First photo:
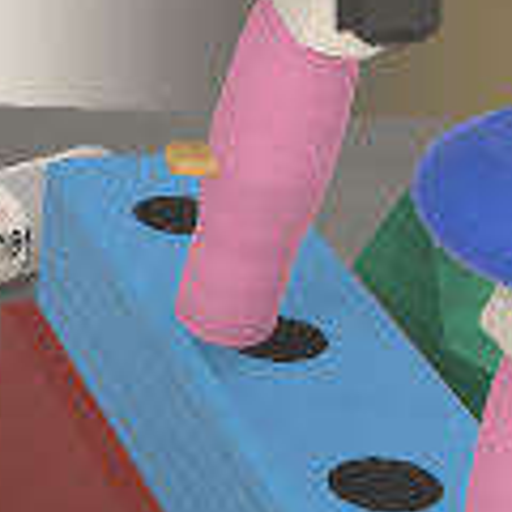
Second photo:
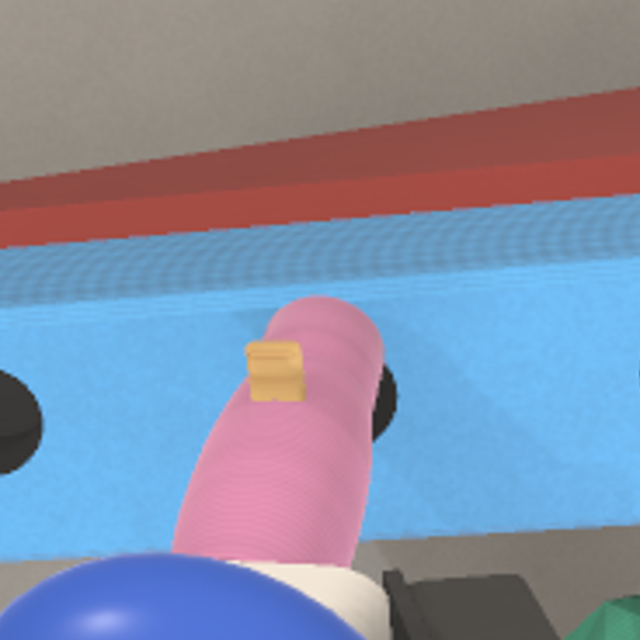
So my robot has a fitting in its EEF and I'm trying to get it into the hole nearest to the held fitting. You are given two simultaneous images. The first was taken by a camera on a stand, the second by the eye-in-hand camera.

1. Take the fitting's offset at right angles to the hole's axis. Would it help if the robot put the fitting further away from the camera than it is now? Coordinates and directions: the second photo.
Yes
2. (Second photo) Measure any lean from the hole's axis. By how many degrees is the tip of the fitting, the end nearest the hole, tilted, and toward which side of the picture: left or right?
11° to the right
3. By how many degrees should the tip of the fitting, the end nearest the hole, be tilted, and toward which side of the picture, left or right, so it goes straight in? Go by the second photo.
11° to the left
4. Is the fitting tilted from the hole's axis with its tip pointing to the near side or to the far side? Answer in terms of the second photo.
near side
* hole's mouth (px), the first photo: (275,338)
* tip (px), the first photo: (223,318)
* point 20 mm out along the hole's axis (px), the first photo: (293,169)
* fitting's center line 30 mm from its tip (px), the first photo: (291,82)
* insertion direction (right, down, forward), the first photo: [-0.13, 0.93, 0.36]
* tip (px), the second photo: (324,347)
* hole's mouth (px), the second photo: (334,397)
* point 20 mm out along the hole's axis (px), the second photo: (343,498)
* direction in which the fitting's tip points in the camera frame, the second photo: [0.27, -0.35, 0.90]
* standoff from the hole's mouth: 3.0 mm
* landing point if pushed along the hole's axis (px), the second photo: (323,335)
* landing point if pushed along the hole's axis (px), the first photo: (221,343)
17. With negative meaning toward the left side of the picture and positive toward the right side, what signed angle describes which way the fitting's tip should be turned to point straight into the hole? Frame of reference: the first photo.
+9°
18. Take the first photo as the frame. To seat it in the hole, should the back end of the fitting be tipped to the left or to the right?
left
